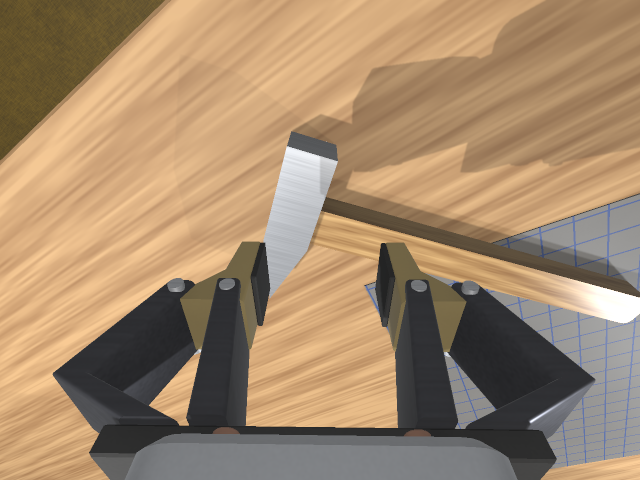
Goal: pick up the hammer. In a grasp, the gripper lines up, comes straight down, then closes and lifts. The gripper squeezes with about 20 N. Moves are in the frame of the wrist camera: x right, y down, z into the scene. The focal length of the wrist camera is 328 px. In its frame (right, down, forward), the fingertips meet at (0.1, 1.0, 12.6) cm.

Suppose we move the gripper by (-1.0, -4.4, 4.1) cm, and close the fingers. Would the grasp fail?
No

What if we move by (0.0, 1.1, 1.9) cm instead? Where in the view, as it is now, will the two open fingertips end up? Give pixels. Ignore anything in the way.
(275, 288) and (369, 289)

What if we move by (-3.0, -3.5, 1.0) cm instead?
(199, 179) and (300, 180)

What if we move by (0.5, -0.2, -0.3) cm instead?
(280, 260) and (392, 261)
